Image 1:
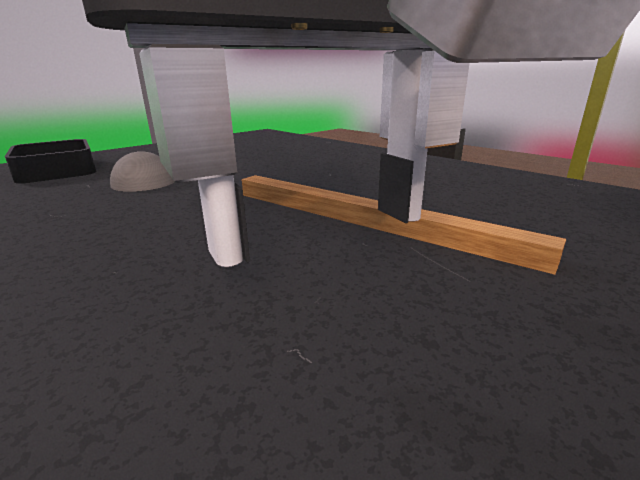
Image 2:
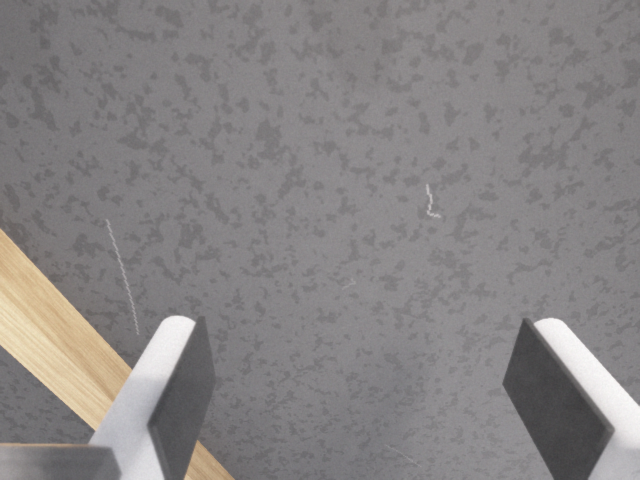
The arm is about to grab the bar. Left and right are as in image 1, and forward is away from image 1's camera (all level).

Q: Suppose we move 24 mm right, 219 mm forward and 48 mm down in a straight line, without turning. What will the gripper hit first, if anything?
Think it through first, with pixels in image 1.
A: Path of the gripper's tip: (323, 232) to (344, 191)
Height above the table: 42 mm to -6 mm
After 163 mm, a finger hits the bar at (295, 191).
Answer: The bar
